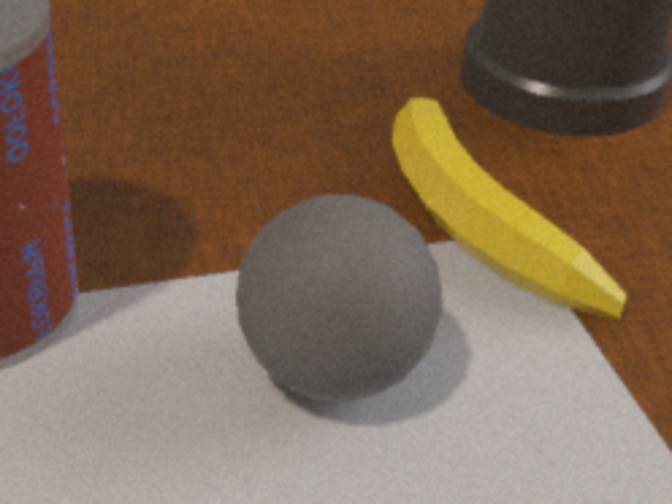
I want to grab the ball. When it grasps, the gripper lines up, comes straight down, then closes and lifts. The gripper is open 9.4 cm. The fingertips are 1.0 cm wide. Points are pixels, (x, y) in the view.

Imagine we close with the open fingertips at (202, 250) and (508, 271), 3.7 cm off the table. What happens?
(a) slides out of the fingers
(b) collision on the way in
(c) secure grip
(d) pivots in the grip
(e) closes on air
c
